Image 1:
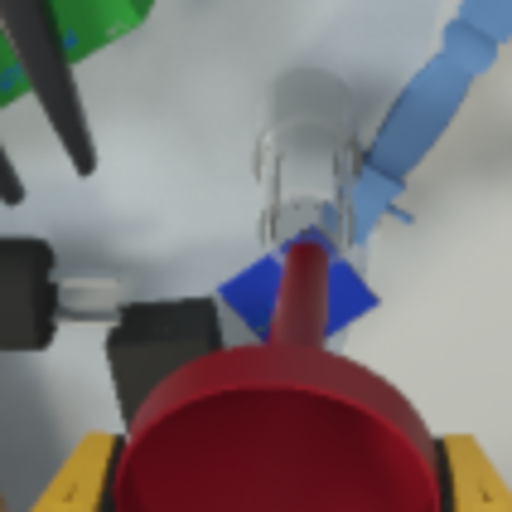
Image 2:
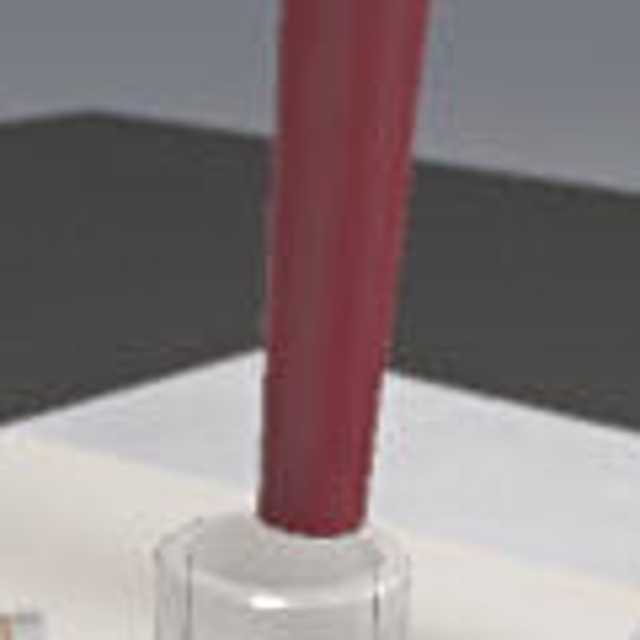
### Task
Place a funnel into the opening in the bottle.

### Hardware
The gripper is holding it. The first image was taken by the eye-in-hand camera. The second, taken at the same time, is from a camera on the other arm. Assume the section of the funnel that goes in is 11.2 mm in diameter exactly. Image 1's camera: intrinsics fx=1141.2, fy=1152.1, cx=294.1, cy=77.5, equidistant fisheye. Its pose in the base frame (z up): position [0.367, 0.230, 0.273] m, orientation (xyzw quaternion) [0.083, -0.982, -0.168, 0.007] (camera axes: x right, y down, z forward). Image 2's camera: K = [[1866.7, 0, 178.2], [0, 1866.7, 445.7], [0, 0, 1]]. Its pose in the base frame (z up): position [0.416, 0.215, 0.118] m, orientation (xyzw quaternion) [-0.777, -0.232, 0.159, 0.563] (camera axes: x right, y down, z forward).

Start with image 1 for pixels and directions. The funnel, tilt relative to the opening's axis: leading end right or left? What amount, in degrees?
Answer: right, 2.9 deg
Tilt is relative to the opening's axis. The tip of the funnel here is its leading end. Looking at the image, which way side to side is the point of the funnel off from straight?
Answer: Right
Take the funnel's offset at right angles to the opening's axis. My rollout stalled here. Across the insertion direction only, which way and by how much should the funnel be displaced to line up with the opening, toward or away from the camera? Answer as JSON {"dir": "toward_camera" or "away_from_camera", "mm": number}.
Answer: {"dir": "toward_camera", "mm": 6.8}
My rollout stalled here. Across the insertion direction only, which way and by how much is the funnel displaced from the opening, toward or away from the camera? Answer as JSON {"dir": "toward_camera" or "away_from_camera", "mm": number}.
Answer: {"dir": "away_from_camera", "mm": 6.8}
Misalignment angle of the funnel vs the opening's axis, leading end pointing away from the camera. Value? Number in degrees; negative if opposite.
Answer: 1.1
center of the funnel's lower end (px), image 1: (307, 260)
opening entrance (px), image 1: (307, 229)
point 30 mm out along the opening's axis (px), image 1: (306, 304)
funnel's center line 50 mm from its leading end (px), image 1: (290, 396)
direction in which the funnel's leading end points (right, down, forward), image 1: [0.07, -0.31, 0.95]
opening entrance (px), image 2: (283, 551)
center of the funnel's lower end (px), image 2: (311, 516)
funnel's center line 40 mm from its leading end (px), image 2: (353, 17)
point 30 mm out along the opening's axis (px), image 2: (296, 170)
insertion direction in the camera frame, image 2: [-0.01, 0.95, 0.32]
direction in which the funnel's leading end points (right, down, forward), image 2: [-0.05, 0.93, 0.35]
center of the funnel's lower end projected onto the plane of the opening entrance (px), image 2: (310, 523)
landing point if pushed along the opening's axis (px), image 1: (307, 258)
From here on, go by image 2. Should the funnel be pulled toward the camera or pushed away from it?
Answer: pulled
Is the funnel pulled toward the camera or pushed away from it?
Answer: pushed
